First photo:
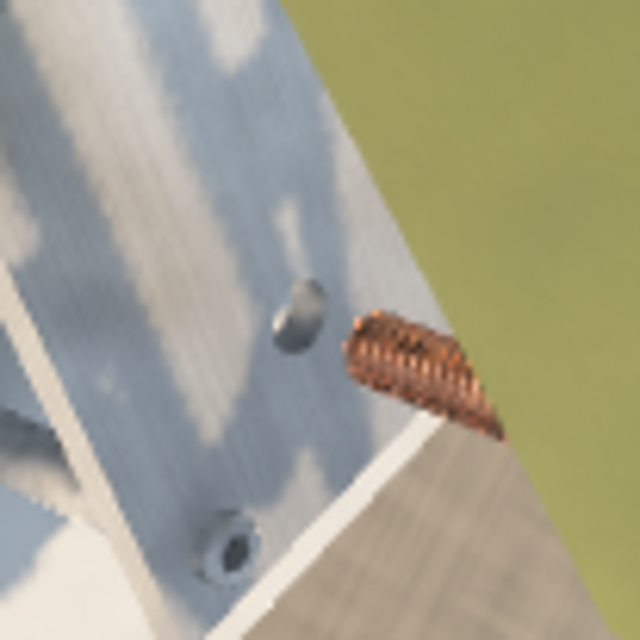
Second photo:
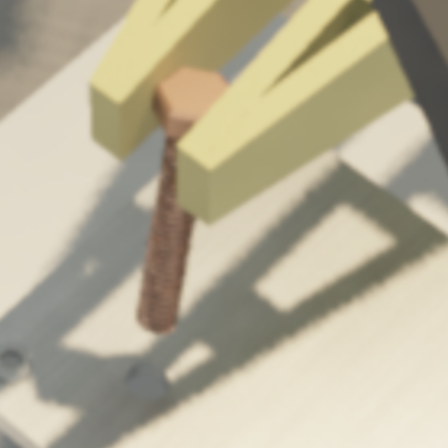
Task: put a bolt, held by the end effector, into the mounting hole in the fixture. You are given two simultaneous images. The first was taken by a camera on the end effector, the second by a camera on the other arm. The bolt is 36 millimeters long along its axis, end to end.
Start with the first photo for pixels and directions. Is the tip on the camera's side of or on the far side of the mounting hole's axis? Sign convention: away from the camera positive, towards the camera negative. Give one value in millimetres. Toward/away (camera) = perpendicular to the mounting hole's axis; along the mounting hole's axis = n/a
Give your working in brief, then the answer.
The first photo: tip at [371, 347], mounting hole at [299, 317]
The second photo: tip at [156, 319], mounting hole at [147, 381]
Let g be the gap along the axis, d the offset away from the first photo's camera, and s the offset downward in the first photo
s ≈ 0.1 mm
In the first photo it looks 4.8 mm out along the axis: 0.79 g + 0.61 d = 4.8
In the second photo it looks 7.0 mm out along the axis: 0.55 g - 0.84 d - 0.05 s = 7.0
Solving: g = 8.3 mm, d = -2.9 mm
Final answer: -2.9

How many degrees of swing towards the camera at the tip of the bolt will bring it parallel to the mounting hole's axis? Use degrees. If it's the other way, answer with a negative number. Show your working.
If it were straight, the bolt would be seen about 54° from end-on
It's seen about 46° from end-on
Its tail end leans 54 - 46 = 8° towards the camera, so its tip points away from the camera
Final answer: 8
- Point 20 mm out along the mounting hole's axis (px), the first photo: [539, 414]
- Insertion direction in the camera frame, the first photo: [-0.82, -0.36, 0.44]
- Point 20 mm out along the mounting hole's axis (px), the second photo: [164, 283]
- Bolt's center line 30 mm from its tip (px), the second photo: [189, 133]
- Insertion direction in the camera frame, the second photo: [0.01, 0.65, 0.76]
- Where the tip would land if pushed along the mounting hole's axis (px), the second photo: [148, 359]
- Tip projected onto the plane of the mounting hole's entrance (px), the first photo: [272, 307]
